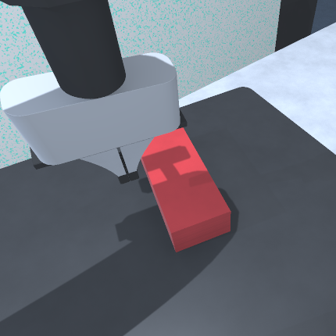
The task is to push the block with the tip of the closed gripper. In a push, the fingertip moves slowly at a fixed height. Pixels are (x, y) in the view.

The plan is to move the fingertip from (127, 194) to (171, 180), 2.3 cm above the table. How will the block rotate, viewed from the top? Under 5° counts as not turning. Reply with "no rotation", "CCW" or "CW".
no rotation
